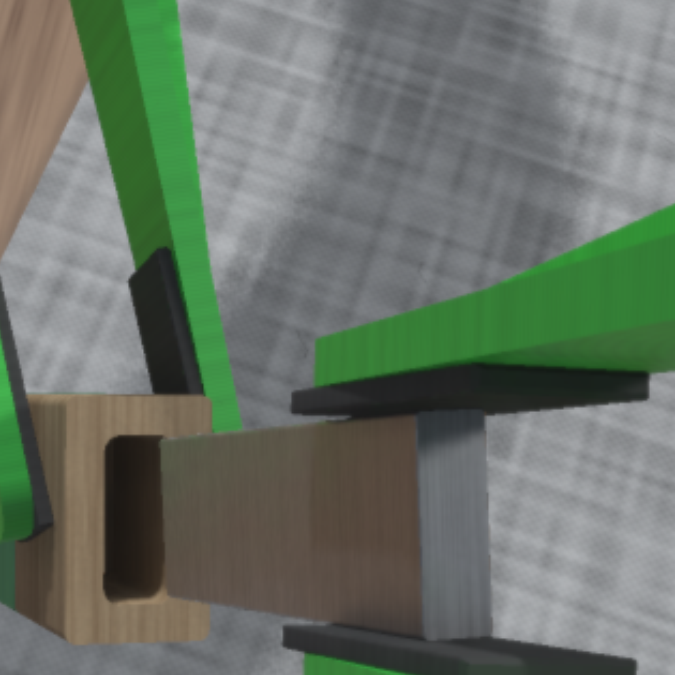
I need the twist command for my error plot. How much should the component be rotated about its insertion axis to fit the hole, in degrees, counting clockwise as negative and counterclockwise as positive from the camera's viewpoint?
-2°

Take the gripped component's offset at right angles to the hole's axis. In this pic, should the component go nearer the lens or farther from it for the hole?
Farther

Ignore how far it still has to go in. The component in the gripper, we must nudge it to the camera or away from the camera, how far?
Away from the camera, 1 mm.

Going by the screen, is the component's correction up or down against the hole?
The correction is down on the screen.

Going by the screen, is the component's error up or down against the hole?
The error is up on the screen.

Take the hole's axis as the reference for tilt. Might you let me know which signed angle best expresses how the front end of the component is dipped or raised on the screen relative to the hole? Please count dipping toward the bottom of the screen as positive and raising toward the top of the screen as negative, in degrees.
+4°

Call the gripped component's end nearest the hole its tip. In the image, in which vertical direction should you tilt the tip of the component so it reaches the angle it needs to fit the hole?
Up

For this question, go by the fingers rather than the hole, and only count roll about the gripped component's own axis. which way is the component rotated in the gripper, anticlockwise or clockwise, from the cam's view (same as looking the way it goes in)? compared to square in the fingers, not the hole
anticlockwise

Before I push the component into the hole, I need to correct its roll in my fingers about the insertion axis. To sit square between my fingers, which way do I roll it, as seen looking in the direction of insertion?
Clockwise
